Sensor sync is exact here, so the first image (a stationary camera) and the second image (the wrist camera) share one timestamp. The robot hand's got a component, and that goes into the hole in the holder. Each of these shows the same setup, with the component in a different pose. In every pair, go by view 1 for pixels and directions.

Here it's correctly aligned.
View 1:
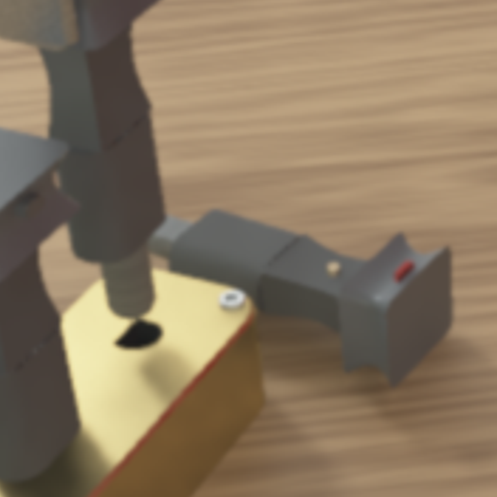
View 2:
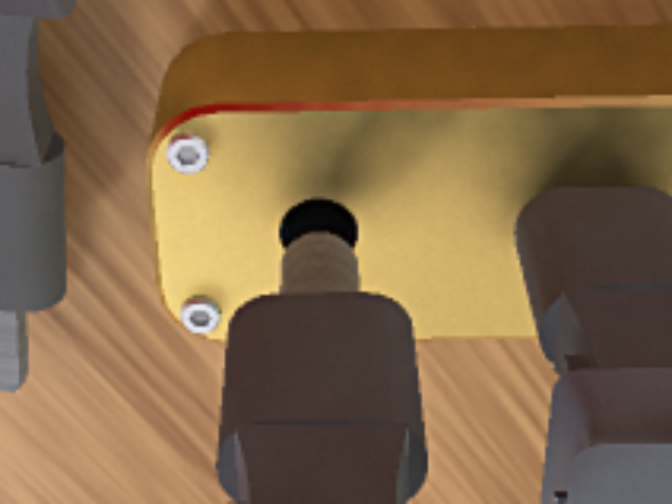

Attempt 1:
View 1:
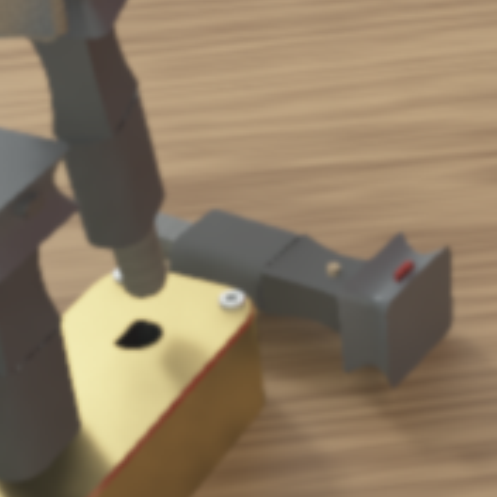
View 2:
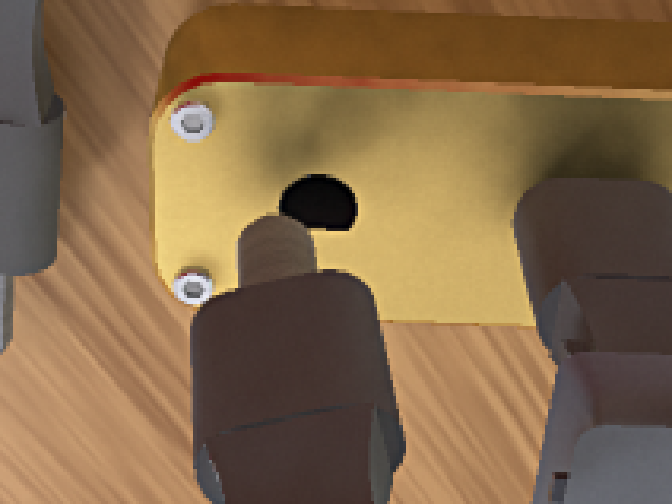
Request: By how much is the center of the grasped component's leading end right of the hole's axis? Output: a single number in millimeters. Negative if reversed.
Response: 3.0
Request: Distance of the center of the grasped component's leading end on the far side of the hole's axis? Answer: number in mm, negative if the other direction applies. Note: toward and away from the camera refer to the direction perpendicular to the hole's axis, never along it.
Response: 4.3
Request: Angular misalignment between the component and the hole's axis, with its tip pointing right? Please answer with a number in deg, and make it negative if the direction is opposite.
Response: 5

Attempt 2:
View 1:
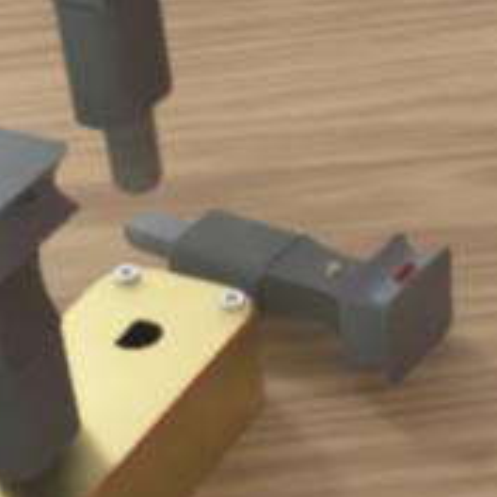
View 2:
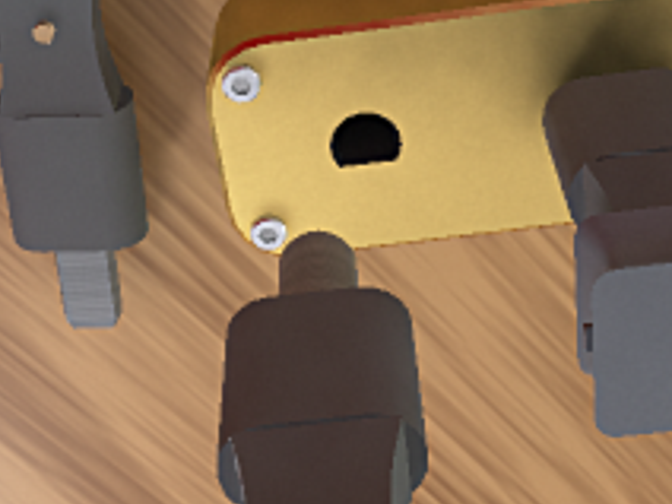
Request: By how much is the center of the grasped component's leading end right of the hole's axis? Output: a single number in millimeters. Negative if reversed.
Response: 4.6
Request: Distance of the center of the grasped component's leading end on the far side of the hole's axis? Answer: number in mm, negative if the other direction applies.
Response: 4.9
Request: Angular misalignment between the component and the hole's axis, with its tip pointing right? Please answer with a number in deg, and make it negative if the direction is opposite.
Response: 0

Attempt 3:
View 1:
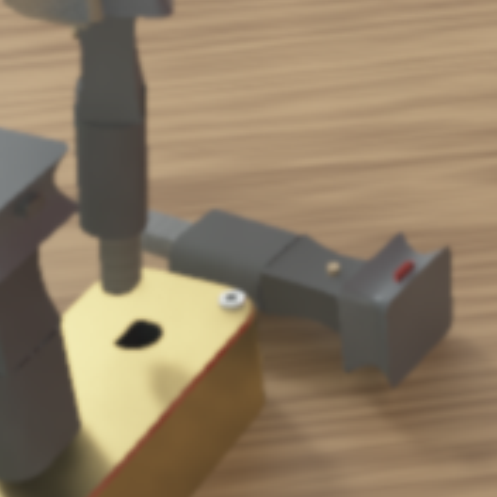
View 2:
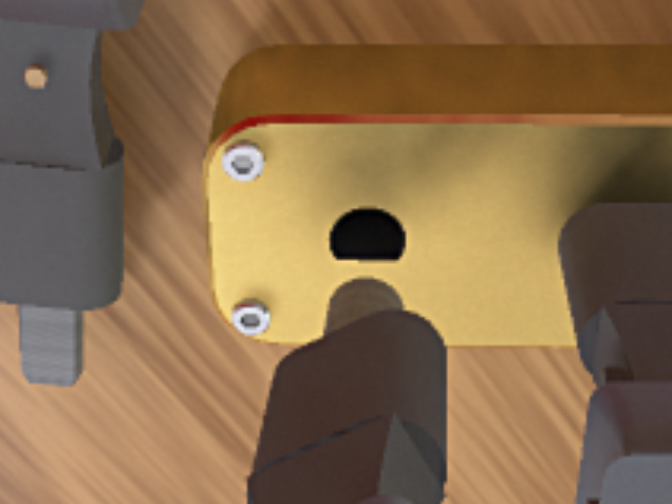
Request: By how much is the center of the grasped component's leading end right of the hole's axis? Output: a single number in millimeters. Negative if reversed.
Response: -2.1
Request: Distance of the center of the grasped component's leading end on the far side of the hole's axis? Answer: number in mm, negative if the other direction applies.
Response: 1.5
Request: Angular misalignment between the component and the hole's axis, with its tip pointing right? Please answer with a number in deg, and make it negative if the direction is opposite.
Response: -7
